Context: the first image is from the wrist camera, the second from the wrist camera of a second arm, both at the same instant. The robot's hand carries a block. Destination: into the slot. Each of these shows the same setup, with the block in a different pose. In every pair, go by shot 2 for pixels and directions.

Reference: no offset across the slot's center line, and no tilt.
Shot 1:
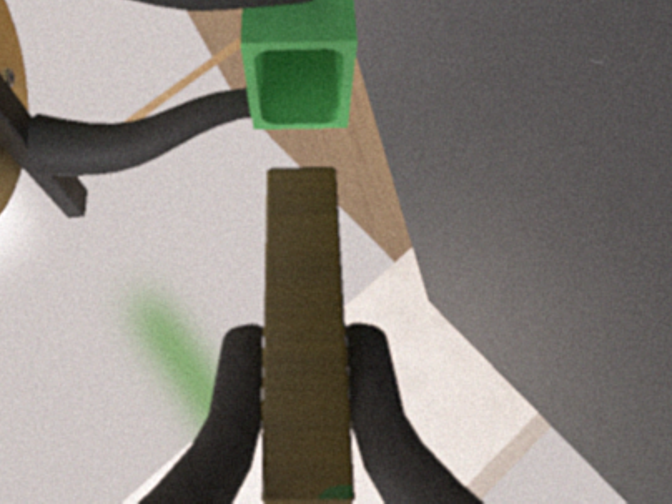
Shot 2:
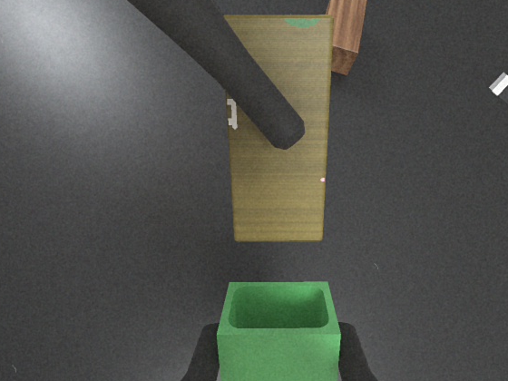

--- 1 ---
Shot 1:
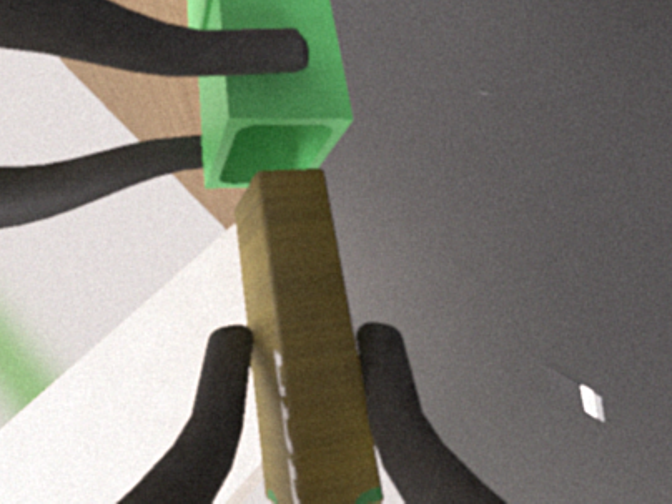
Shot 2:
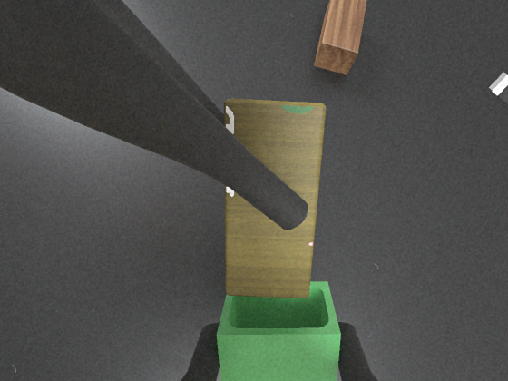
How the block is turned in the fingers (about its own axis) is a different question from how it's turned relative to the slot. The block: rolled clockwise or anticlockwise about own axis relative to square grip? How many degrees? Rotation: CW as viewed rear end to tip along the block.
clockwise, 16°
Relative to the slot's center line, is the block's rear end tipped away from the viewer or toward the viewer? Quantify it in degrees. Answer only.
away, 2°
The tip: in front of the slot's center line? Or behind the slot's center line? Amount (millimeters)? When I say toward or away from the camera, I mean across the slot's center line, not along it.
in front, 0.8 mm
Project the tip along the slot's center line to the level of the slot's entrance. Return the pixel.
[268, 307]
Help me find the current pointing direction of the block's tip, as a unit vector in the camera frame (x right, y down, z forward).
[-0.05, 0.95, 0.31]
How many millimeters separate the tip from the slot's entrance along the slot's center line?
7.6 mm
